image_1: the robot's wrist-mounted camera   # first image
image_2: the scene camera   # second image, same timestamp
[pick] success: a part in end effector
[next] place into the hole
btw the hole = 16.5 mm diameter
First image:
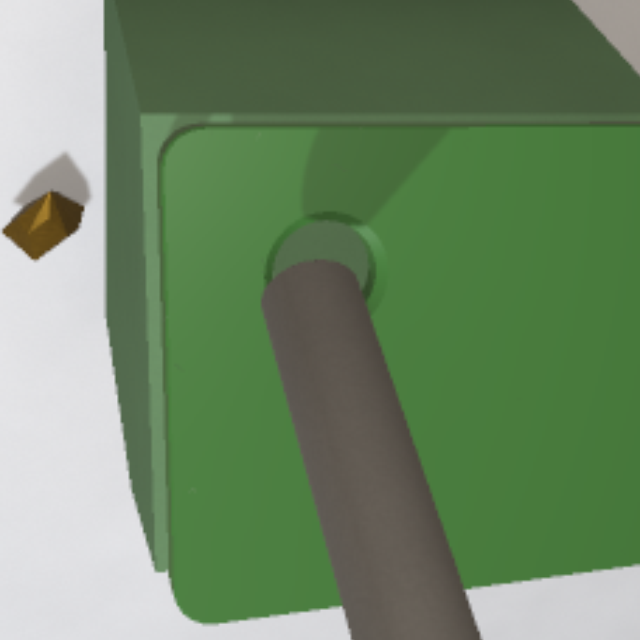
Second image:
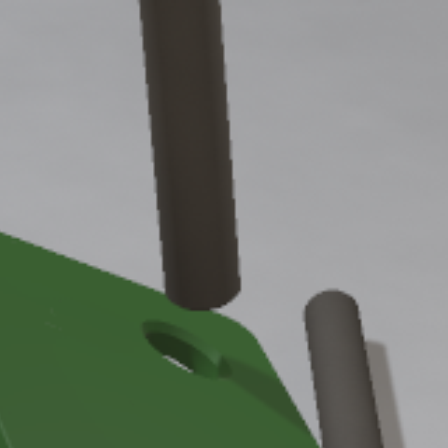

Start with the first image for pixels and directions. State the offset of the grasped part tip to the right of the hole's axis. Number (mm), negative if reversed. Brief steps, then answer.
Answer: Tip at [308, 290], hole at [327, 274]
Gap along the axis ≈ 10.0 mm
Pushed straight in, it lands at [294, 278]
Its miss has a component of 33.6 px to the left
Scale that way ≈ 6.39 px/mm
Offset = 33.6 / 6.39 = 5.3 mm
=> -5.3
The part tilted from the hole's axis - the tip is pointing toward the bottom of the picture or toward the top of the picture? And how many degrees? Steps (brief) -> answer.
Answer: Tip at [308, 290]
50 mm back along its center line: [399, 584]
If it were straight, that would be at [412, 377]
The difference has a component of 232.6 px toward the bottom of the picture
At about 8.24 px/mm, that's 232.6 / 8.24 = 28.2 mm
Its back end leans asin(28.2 / 50) = 34° that way, so its tip points toward the top of the picture
=> up, 34°
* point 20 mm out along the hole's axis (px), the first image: [361, 300]
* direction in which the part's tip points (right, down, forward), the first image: [-0.30, -0.71, 0.63]
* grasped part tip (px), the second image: [203, 293]
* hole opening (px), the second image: [186, 349]
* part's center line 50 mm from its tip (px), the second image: [184, 62]
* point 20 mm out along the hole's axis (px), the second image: [237, 263]
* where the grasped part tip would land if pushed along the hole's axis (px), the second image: [178, 335]
